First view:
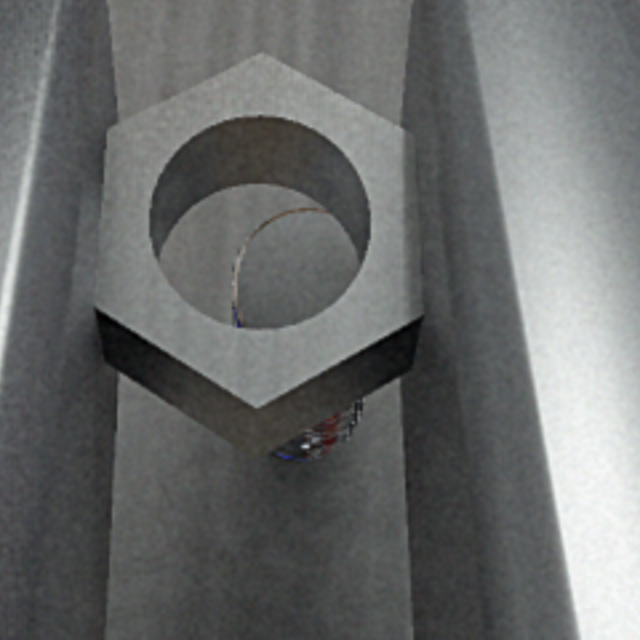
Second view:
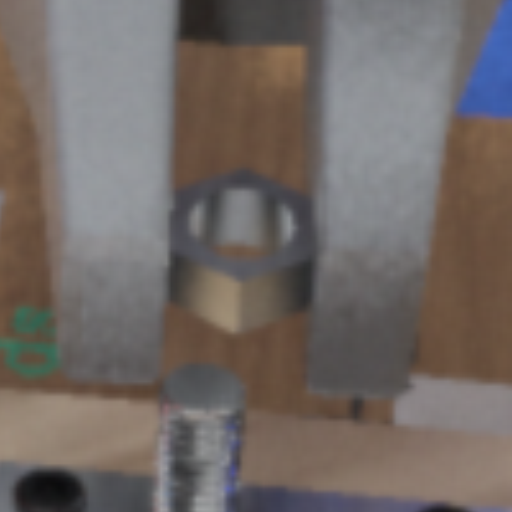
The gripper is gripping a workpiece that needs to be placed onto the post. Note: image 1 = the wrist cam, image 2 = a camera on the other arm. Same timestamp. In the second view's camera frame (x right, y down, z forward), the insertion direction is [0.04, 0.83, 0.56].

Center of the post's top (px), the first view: [310, 285]
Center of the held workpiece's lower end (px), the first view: [258, 282]
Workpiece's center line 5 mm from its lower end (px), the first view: [259, 219]
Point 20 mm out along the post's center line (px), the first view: [328, 100]
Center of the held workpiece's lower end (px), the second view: [238, 278]
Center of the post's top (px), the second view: [203, 387]
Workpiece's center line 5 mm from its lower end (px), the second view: [242, 224]
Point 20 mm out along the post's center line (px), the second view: [219, 149]
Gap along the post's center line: 8 mm
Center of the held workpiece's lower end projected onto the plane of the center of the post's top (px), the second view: [231, 372]
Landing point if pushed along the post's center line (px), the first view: [258, 338]

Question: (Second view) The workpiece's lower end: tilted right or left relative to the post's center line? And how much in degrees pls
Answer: 0°

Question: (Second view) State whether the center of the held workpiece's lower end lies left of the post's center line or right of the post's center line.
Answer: Right

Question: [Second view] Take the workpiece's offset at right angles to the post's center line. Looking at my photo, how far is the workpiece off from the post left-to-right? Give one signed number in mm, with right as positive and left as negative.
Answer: +2 mm

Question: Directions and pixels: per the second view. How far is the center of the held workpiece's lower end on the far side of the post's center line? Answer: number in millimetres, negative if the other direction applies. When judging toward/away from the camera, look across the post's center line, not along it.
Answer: 2

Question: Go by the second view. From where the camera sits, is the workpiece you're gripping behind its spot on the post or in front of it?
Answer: Behind

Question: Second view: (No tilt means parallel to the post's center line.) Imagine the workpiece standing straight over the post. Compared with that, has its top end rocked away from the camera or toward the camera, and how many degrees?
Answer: Toward the camera, 7 degrees.

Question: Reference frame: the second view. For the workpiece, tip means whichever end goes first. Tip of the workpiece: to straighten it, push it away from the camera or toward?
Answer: Toward
